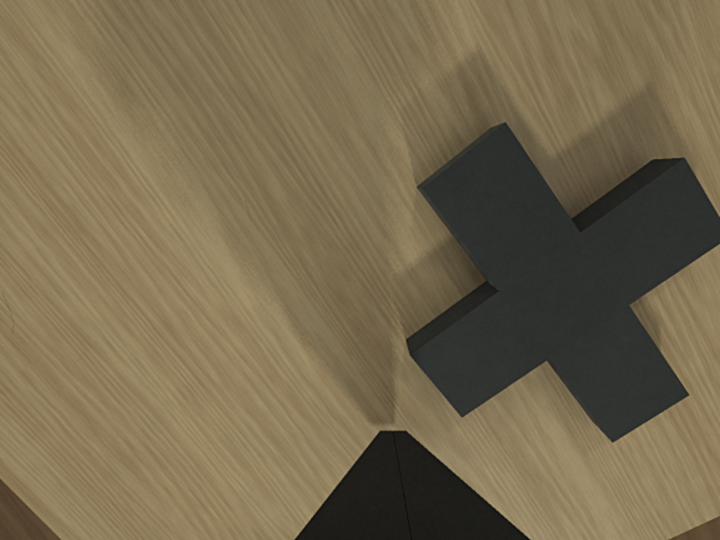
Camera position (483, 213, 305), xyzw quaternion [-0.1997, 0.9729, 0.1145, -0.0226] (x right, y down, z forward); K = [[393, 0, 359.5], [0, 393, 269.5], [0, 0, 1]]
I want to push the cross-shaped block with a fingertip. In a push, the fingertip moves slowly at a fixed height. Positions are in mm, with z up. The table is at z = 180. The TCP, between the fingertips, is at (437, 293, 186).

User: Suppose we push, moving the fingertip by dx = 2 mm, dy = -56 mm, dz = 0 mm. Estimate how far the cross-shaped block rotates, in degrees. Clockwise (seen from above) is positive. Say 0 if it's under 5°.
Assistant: 25
